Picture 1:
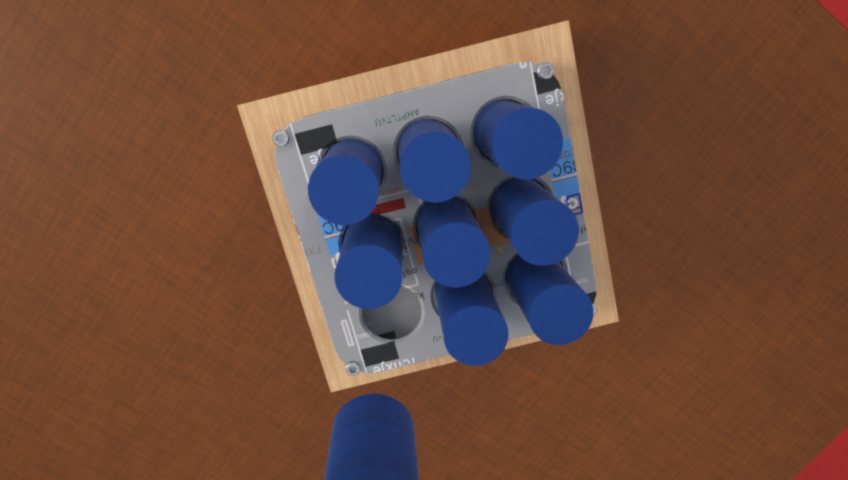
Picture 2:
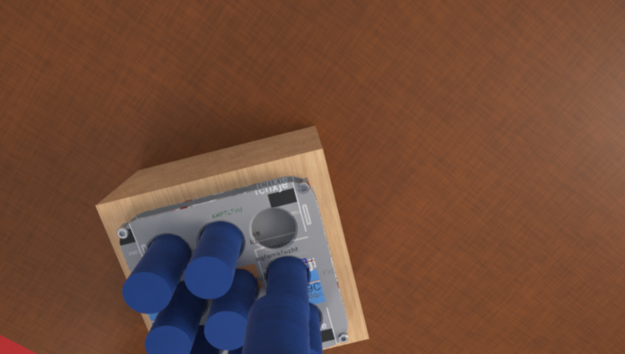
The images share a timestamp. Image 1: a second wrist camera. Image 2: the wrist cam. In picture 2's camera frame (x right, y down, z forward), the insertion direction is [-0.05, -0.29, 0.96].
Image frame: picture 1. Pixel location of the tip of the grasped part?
(373,431)
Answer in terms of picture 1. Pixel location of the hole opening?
(391,313)
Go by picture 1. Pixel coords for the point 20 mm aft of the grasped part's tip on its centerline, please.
(372,472)
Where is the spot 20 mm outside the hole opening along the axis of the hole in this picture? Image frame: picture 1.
(391,332)
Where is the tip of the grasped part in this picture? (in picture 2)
(278,318)
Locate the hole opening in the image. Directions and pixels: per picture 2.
(273,229)
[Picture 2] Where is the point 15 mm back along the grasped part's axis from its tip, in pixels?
(276,344)
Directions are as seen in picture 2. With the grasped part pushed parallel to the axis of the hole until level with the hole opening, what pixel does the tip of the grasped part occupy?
(282,229)
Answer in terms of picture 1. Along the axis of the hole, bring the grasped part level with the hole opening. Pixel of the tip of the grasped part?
(380,313)
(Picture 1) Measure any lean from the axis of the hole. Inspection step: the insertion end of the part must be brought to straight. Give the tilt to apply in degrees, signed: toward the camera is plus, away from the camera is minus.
3°
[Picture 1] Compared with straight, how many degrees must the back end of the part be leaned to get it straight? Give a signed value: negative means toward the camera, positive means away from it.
+3°
